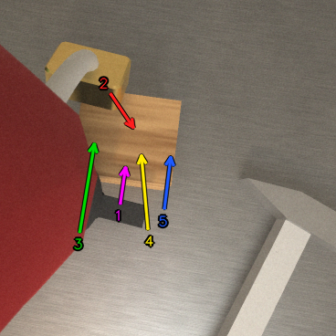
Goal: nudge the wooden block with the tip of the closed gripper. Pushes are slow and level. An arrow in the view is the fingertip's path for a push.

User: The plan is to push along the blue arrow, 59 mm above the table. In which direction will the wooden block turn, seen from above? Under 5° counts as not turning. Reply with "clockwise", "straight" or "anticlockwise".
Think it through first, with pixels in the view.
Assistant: The push goes from (164, 208) to (170, 157).
In the view, it goes mostly up.
The center of mass is at (127, 144). Projected to the push's height, it's at (126, 140).
The push's line passes right of the center of mass.
Pushing up, right of the center of mass, turns it counterclockwise.
Answer: anticlockwise
